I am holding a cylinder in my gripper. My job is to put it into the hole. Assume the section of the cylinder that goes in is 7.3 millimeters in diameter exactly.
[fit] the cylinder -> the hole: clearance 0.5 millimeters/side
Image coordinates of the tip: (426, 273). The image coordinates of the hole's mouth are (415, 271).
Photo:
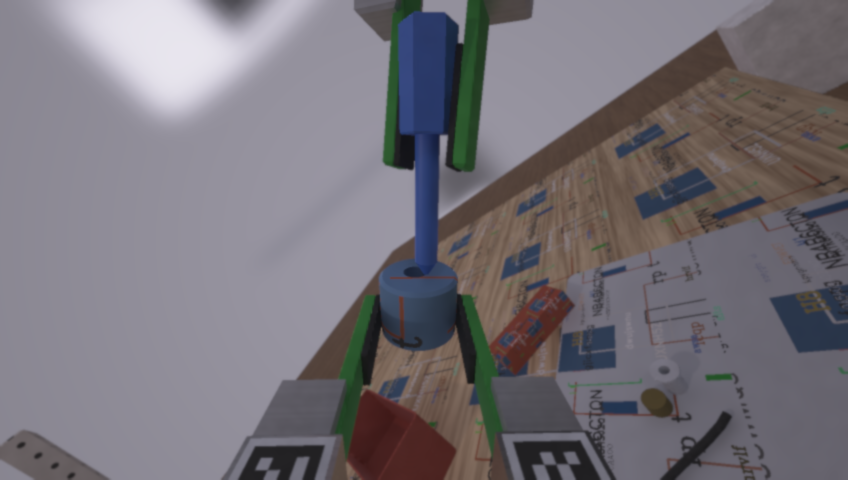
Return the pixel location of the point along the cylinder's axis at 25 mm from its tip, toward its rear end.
(426, 198)
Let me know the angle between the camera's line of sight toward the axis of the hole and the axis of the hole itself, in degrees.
62 deg
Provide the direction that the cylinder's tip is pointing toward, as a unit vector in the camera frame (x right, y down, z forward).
[-0.01, 0.96, 0.28]
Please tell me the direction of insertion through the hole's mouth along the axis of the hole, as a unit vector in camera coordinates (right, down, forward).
[0.00, 0.93, 0.37]
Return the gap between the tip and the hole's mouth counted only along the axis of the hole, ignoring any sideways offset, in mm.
1.1 mm
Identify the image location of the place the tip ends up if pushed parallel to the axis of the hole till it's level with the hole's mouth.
(426, 276)
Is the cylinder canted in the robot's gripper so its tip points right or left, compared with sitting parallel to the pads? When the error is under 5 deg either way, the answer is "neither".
neither
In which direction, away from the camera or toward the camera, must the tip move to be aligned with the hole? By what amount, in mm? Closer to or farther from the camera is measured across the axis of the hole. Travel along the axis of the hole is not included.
Away, 3.5 mm
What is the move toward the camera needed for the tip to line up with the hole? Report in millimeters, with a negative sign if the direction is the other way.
-3.5
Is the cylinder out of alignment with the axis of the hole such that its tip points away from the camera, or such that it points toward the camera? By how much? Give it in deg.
Toward, 5 deg
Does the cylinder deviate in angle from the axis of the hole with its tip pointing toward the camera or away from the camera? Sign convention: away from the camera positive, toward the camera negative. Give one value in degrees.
-5
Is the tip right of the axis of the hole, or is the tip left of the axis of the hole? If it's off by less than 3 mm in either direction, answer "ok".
Right
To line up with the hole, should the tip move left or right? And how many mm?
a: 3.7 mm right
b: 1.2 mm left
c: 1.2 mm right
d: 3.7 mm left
d
